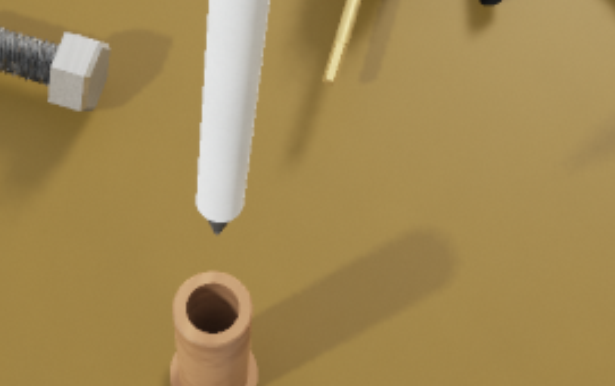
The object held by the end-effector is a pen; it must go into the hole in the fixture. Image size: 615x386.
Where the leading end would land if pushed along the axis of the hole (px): (217, 291)
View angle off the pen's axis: 29°

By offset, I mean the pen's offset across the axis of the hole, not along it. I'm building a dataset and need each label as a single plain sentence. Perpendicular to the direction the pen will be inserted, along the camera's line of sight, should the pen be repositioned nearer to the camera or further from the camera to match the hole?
It should be repositioned nearer to the camera.
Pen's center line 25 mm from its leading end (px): (225, 149)

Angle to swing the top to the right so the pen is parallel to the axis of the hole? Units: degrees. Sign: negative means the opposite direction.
-3

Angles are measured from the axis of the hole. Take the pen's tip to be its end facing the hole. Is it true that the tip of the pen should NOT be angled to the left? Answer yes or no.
yes
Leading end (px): (217, 233)
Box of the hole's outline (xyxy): [185, 283, 239, 333]

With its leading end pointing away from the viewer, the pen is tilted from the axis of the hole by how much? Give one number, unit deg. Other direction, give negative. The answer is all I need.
-6

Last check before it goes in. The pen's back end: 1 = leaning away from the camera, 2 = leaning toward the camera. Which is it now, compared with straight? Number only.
1
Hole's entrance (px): (212, 308)
